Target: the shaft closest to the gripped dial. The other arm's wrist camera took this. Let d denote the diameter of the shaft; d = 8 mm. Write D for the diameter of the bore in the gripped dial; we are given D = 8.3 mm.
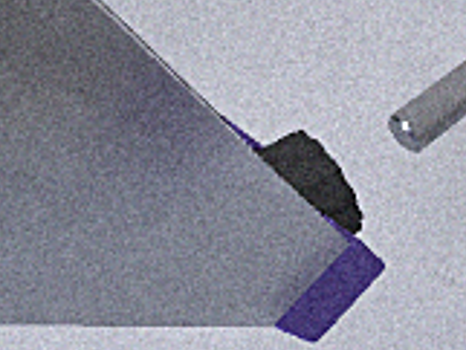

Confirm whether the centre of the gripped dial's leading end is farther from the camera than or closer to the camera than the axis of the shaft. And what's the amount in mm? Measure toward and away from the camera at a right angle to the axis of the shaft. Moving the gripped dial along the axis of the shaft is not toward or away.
5.2 mm farther
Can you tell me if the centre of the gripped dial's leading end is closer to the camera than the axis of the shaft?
no
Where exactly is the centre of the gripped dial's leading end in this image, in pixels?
(327, 180)
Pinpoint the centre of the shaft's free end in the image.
(401, 136)
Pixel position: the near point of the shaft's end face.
(407, 132)
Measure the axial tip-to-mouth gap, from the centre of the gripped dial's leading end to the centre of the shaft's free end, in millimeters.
13.1
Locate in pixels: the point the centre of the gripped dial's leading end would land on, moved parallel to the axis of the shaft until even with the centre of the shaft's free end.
(388, 135)
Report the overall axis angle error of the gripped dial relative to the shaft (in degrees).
6
